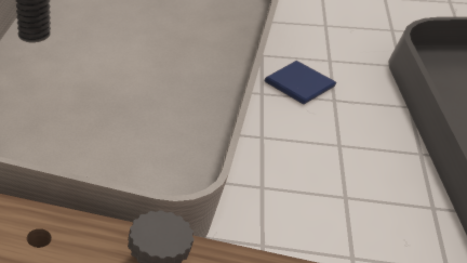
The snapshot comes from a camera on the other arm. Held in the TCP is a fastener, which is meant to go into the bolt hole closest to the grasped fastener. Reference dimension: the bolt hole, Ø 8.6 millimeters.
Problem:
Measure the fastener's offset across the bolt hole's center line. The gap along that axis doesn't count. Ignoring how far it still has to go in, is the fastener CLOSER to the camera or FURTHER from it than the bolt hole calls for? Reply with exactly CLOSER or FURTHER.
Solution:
FURTHER

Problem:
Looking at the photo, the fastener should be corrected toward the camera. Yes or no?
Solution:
Yes

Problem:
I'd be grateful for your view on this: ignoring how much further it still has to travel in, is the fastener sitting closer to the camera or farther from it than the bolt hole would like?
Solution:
farther
